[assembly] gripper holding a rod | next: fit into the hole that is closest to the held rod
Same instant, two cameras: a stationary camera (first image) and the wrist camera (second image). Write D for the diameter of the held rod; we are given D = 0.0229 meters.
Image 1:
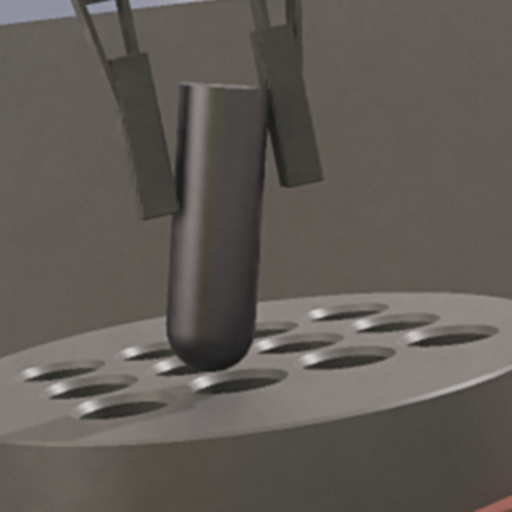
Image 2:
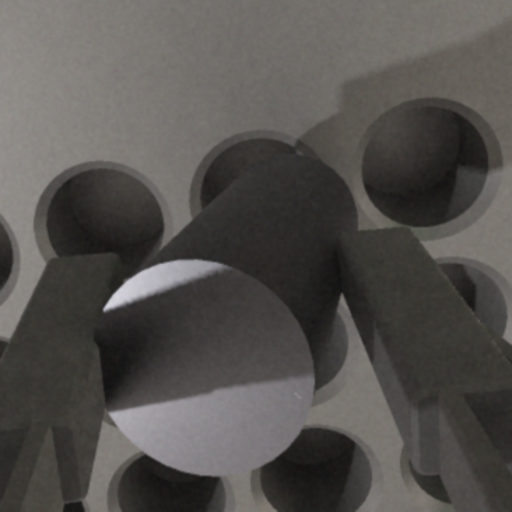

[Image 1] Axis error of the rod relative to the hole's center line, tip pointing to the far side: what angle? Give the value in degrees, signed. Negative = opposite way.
+2
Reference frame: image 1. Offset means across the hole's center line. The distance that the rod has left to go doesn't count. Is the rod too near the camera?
Yes
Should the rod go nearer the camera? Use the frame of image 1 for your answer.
No
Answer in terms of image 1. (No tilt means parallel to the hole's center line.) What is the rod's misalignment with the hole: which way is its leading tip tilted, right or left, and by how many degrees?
Left, 12 degrees
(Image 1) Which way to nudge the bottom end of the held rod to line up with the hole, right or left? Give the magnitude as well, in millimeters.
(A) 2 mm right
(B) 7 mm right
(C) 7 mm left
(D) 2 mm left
B
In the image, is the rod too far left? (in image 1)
Yes
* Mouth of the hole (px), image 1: [236, 380]
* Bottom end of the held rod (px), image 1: [208, 370]
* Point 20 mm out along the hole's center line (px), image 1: [224, 303]
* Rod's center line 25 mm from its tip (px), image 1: [213, 273]
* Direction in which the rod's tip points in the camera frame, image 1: [-0.05, 1.00, 0.05]
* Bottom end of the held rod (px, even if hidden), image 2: [298, 206]
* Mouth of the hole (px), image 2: [261, 200]
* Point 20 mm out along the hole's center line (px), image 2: [263, 236]
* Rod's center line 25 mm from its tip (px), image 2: [276, 242]
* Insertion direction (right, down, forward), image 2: [0.07, -0.26, 0.96]
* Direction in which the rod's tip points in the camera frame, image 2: [0.26, -0.19, 0.95]
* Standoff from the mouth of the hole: 4 mm
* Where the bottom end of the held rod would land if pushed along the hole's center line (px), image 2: [297, 200]
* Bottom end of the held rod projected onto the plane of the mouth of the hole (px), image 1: [210, 385]
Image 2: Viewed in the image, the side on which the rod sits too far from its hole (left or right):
Right
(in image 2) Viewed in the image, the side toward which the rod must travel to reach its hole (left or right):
Left
